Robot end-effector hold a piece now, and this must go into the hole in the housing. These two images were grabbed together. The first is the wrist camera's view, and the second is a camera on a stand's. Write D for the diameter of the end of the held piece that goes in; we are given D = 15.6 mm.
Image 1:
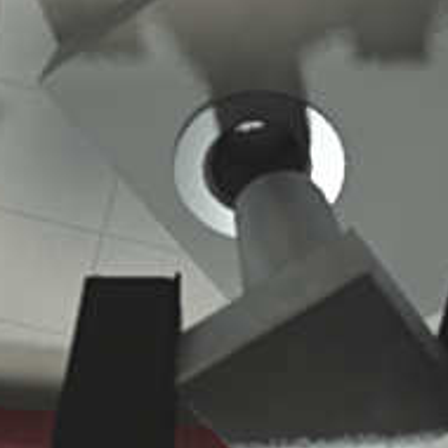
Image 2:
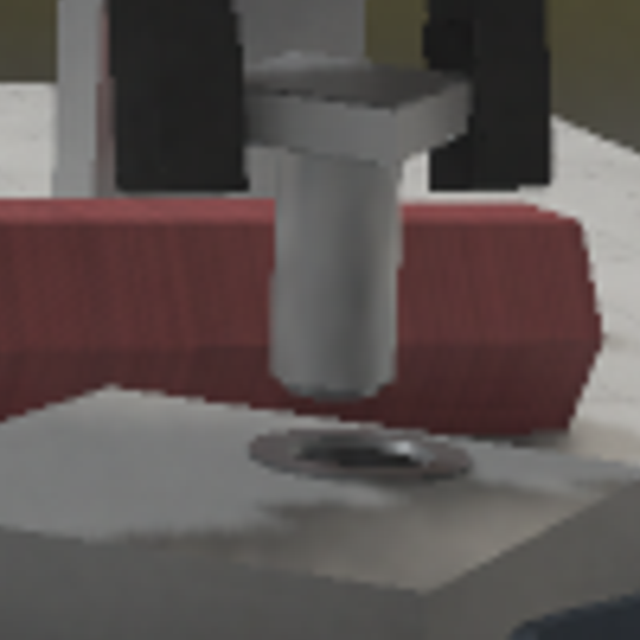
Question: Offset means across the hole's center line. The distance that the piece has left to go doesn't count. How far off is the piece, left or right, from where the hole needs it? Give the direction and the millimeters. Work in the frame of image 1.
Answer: 3.1 mm right
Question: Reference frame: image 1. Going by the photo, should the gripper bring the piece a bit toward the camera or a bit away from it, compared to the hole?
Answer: A bit toward the camera, 2.6 mm.
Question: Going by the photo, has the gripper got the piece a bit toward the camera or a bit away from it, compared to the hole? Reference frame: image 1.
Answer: A bit away from the camera, 2.6 mm.
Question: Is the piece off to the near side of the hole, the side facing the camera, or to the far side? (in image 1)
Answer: far
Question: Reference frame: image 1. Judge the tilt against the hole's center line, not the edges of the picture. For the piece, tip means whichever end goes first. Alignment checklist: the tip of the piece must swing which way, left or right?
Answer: right
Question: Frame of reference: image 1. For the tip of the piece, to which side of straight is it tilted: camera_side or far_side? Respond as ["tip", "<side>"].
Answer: ["tip", "far_side"]
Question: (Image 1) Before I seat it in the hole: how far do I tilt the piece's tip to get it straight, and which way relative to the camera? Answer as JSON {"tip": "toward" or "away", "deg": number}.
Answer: {"tip": "toward", "deg": 3}
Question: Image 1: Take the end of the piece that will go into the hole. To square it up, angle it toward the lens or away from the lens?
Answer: Toward the lens
